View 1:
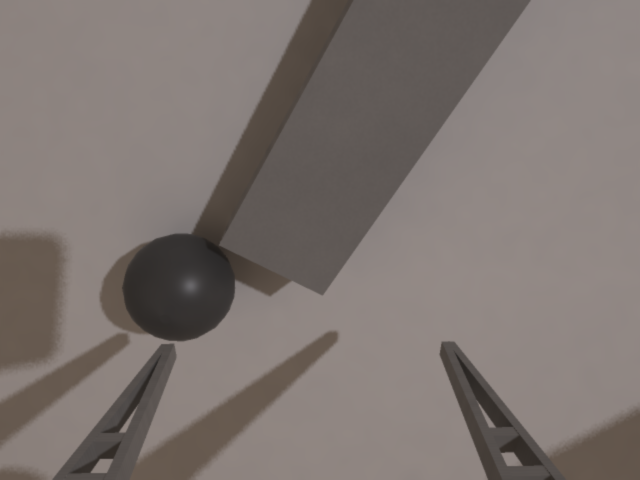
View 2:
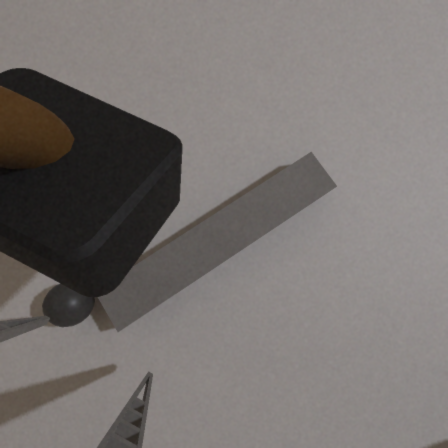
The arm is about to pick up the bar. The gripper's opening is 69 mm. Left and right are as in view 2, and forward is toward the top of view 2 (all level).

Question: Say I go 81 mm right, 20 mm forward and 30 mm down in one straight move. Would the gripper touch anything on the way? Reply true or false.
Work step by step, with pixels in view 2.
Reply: Path of the gripper's tip: (96, 347) to (229, 304)
Height above the table: 35 mm to 5 mm
After 42 mm, a finger hits the bar at (121, 298).
Answer: true
